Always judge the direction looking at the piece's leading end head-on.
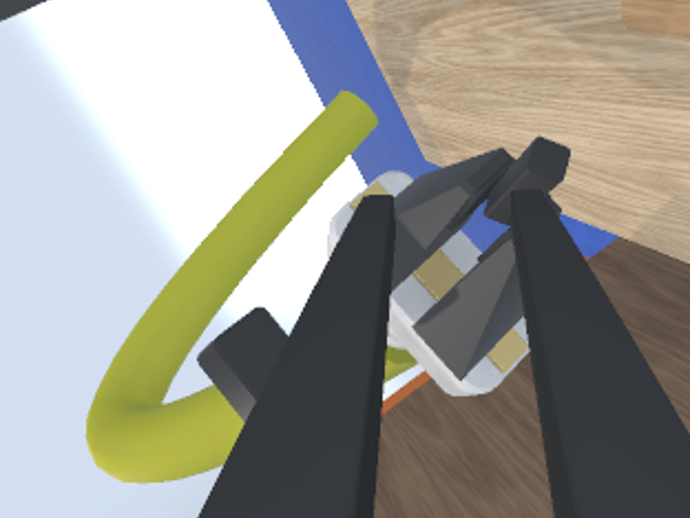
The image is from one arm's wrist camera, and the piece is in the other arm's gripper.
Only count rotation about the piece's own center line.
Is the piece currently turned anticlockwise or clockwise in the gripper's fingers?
anticlockwise

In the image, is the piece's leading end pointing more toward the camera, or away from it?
toward

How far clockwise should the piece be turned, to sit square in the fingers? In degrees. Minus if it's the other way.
27.7
